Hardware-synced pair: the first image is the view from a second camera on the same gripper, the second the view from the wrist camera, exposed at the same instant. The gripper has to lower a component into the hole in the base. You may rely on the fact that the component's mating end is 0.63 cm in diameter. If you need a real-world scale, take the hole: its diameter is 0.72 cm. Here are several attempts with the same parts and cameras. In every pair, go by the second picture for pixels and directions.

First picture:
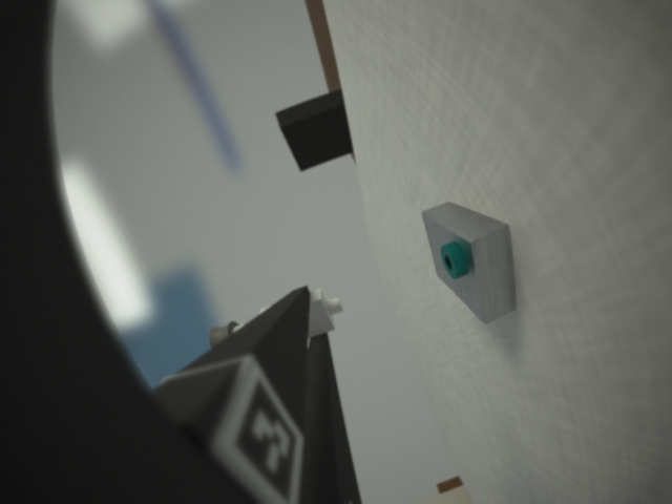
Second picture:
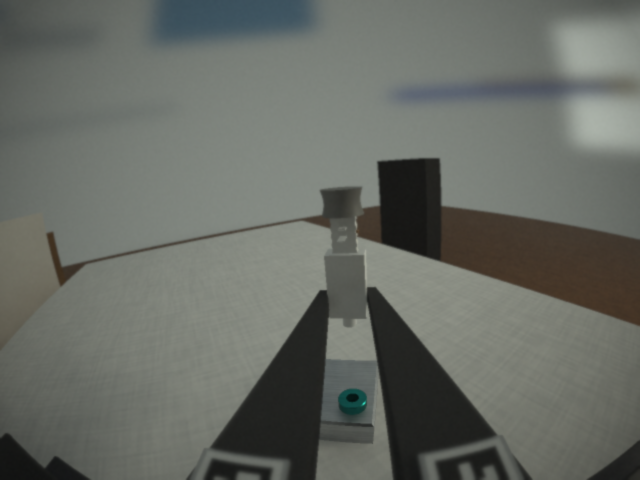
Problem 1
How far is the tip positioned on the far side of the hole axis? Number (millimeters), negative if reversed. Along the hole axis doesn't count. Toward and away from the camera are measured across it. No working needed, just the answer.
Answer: 0.0
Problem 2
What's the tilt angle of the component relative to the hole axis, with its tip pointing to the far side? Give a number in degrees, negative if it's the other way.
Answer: 0
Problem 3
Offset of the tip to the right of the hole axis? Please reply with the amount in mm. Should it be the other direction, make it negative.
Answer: 0.0
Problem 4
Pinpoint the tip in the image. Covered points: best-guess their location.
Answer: (349, 324)
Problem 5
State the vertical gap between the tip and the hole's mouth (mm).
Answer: 50.4 mm

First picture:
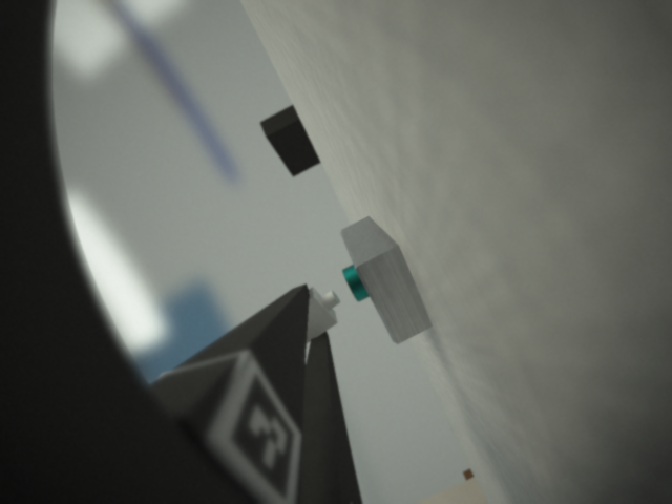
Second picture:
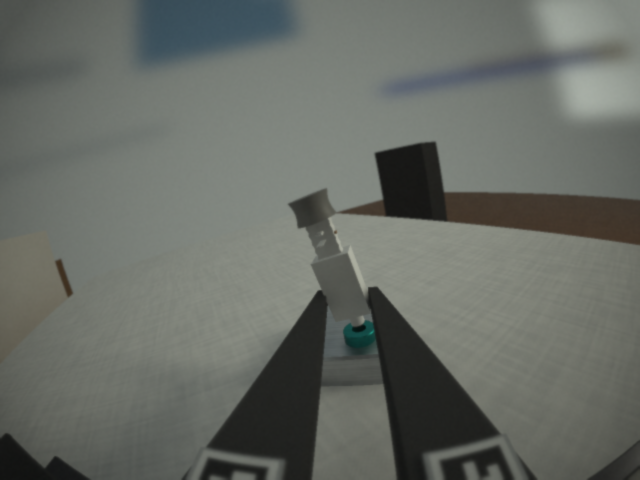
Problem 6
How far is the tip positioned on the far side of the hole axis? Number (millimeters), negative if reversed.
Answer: -5.6
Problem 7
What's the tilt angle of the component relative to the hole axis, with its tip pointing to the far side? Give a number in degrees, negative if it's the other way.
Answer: -1
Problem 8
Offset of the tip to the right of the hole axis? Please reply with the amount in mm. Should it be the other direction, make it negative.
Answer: 0.1
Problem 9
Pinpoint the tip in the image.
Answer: (358, 322)
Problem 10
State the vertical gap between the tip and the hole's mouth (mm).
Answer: 6.9 mm

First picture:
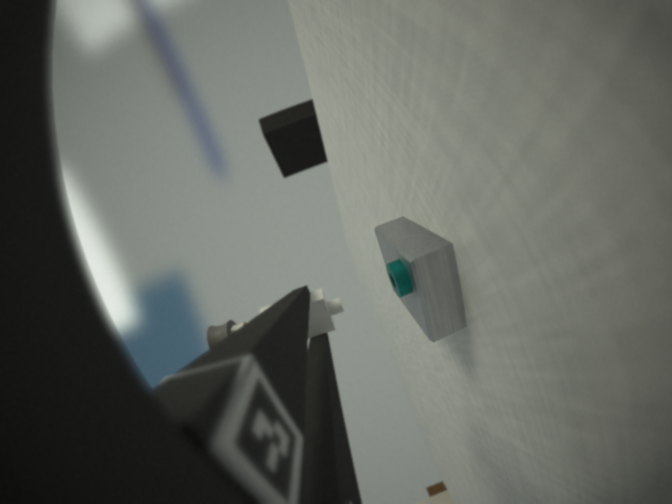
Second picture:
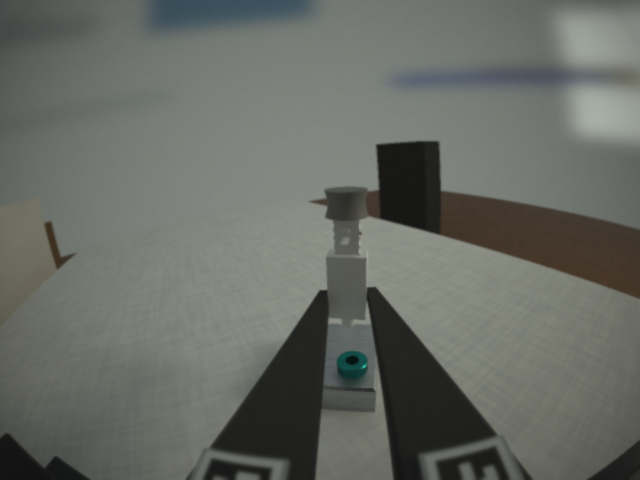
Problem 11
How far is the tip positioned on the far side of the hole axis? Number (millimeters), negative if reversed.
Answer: -1.2
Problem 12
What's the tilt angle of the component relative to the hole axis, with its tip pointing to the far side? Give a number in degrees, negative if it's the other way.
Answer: 0
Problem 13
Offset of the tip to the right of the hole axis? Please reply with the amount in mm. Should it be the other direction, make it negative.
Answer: -1.1
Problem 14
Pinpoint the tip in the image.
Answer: (348, 323)
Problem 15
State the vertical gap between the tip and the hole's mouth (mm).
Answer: 24.5 mm
